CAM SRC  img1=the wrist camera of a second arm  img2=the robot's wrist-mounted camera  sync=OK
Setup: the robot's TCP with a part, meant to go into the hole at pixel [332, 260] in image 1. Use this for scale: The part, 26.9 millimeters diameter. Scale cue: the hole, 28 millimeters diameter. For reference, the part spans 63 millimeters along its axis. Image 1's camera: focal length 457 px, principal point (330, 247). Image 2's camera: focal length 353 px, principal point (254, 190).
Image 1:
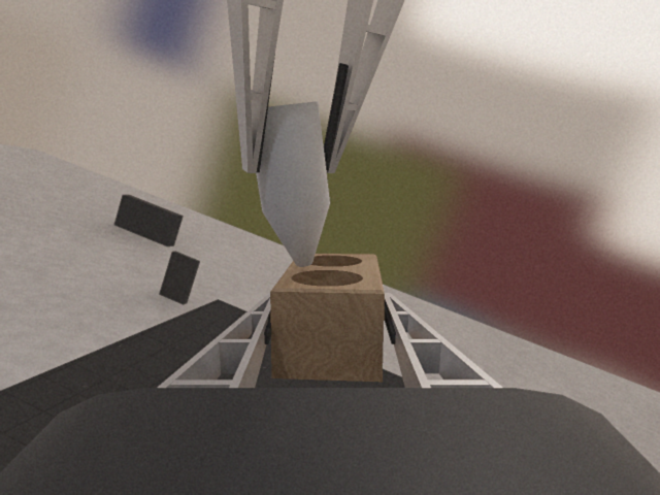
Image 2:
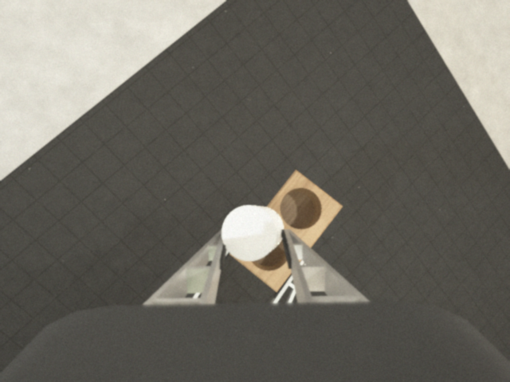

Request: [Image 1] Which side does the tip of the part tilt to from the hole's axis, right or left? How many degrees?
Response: right, 7.0°
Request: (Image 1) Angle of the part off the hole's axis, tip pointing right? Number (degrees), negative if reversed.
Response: 7.0
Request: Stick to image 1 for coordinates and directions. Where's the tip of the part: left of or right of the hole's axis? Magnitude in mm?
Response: left, 12.2 mm
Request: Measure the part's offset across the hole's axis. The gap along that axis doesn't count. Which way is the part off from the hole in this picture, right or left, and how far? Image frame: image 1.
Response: Left, 12.2 mm
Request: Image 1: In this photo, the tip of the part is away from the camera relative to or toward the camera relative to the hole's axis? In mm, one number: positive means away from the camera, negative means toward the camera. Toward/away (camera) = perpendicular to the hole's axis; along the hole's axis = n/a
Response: -23.3
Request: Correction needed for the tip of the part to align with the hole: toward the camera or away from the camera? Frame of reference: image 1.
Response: away
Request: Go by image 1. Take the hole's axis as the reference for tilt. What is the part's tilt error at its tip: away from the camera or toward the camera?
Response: The tip is off by 7.6° away from the camera.
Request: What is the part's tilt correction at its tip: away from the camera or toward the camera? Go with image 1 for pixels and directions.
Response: The tip needs 7.6° toward the camera.
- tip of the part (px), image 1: (304, 264)
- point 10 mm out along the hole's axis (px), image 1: (332, 239)
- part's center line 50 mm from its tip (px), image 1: (287, 140)
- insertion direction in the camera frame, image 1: [0.00, 0.99, 0.16]
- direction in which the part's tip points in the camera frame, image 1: [0.11, 0.95, 0.29]
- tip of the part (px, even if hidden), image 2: (266, 227)
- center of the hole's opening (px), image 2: (300, 208)
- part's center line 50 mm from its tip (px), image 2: (253, 231)
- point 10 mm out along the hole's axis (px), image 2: (302, 207)
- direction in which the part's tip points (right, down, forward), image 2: [0.17, 0.06, 0.98]
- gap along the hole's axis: 3.0 mm
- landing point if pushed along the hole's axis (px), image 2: (266, 227)
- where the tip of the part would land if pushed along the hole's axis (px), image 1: (304, 271)
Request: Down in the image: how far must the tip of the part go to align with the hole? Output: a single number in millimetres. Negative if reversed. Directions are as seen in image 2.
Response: -12.6
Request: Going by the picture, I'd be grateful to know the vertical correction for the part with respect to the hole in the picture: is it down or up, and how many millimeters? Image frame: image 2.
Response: Up, 12.6 mm
